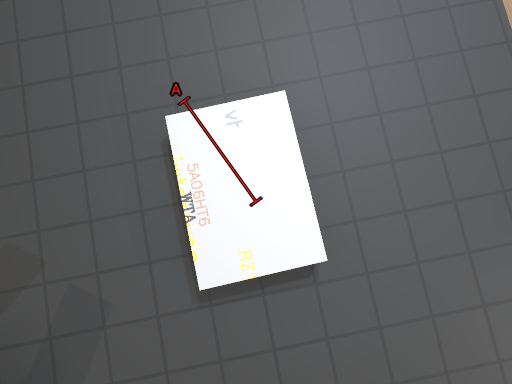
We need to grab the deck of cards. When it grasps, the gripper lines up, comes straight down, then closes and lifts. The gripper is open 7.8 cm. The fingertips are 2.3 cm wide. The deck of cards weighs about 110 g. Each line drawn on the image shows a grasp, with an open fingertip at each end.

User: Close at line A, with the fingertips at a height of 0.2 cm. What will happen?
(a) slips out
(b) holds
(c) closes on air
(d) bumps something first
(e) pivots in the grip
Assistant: d
